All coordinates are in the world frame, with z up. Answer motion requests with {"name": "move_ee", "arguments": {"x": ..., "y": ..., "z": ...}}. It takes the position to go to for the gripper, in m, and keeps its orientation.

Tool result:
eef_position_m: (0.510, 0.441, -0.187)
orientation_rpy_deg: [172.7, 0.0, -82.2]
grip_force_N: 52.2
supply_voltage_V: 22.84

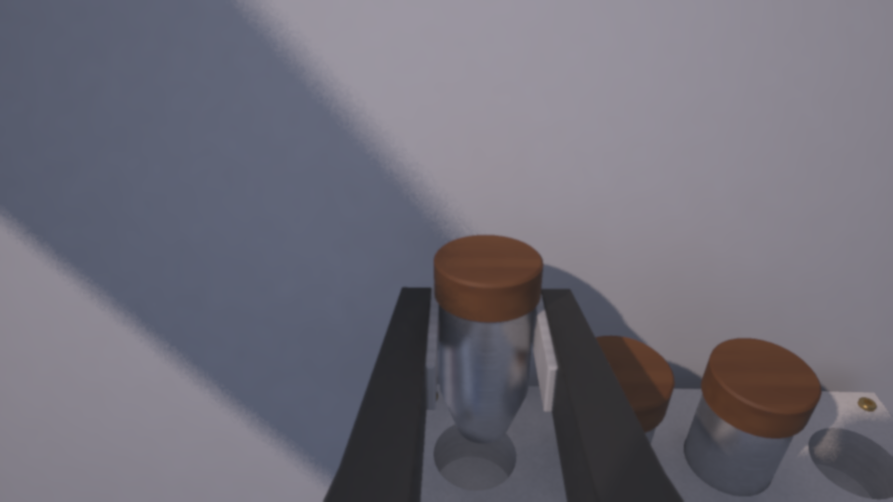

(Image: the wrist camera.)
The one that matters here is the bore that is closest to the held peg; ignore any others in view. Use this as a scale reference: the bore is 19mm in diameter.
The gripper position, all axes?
(0.510, 0.441, -0.187)

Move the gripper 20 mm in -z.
{"name": "move_ee", "arguments": {"x": 0.510, "y": 0.441, "z": -0.207}}

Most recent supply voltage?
22.84 V
